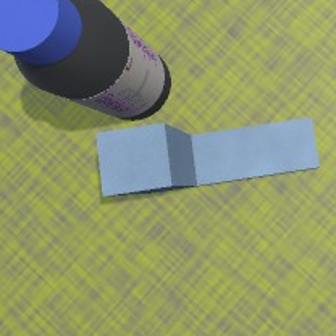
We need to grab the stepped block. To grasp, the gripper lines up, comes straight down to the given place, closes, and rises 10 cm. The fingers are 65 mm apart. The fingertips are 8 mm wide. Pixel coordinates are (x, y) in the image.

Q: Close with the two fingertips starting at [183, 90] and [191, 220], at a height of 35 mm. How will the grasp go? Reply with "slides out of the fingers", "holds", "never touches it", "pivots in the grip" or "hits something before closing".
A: holds
